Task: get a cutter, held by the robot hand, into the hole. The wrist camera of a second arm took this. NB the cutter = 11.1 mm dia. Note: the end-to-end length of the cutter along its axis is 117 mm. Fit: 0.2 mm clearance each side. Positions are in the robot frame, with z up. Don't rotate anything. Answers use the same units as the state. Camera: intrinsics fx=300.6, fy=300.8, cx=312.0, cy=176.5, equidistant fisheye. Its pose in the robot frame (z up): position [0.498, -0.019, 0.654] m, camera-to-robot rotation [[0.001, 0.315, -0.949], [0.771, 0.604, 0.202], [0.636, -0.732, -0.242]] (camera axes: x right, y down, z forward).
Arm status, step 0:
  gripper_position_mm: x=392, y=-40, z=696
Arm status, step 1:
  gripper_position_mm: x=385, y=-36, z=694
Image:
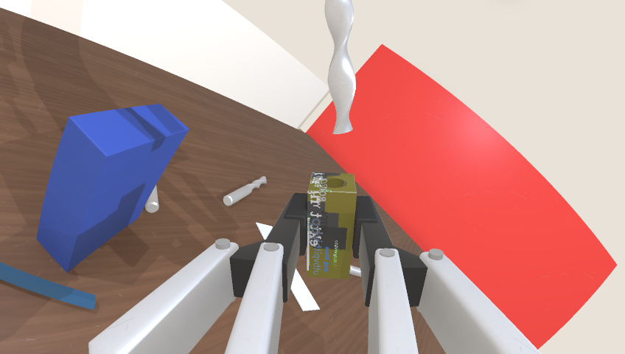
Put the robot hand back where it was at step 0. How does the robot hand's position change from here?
x=7, y=-4, z=2

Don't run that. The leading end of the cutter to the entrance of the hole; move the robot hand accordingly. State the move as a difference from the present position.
x=4, y=10, z=-19

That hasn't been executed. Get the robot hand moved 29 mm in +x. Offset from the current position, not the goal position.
x=29, y=0, z=0
